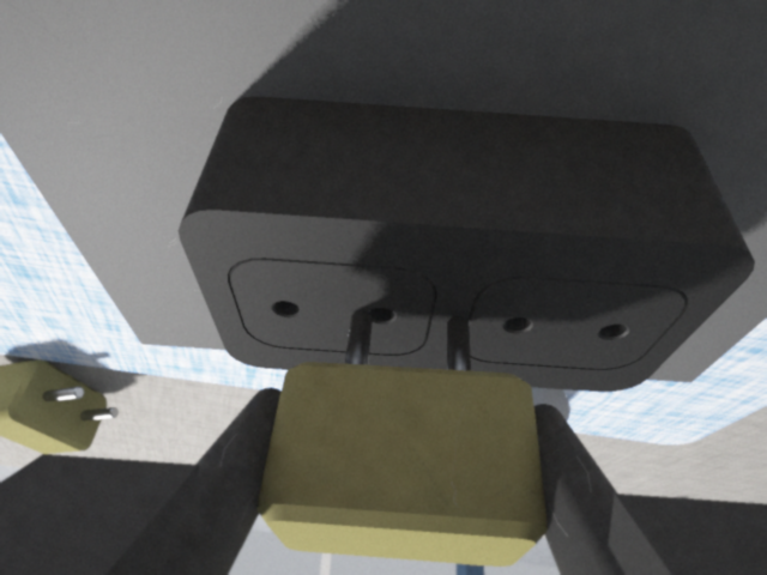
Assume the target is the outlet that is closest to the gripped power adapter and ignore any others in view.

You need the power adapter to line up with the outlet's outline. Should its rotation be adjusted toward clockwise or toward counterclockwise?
It should be adjusted toward clockwise.
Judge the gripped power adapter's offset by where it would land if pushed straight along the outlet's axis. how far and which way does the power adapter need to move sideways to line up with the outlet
15.1 mm left
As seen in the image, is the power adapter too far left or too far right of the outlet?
Too far right
